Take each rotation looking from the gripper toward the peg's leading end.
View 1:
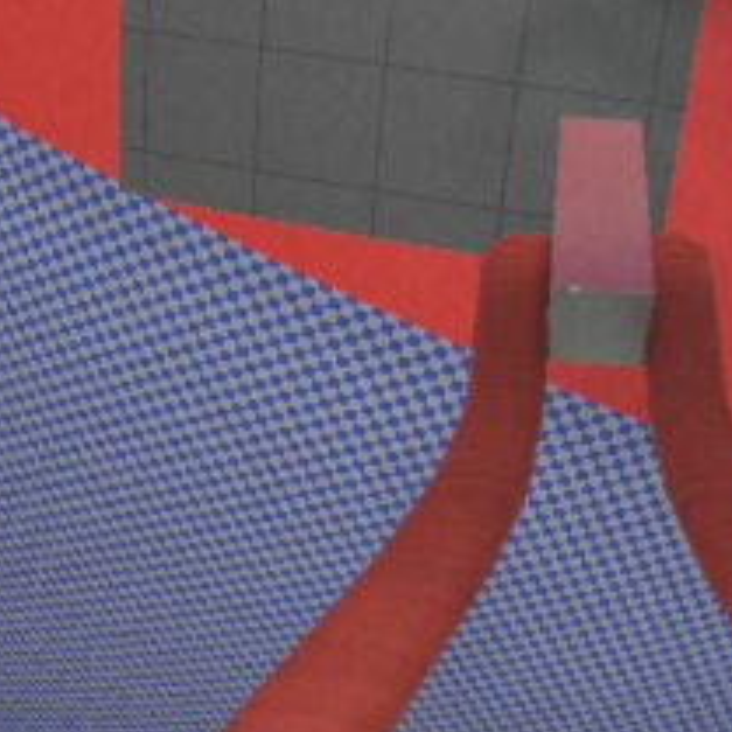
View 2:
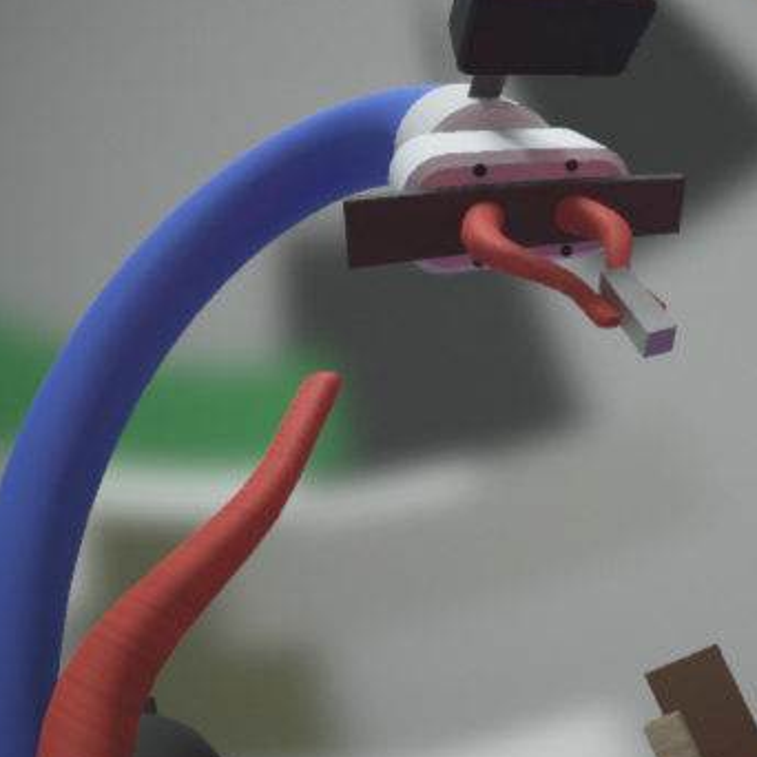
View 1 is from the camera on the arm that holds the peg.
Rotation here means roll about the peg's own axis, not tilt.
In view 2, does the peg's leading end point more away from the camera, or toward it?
Toward
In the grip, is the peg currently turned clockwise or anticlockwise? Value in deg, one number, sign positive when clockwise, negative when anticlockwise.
+4
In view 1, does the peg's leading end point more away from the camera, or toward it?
Away
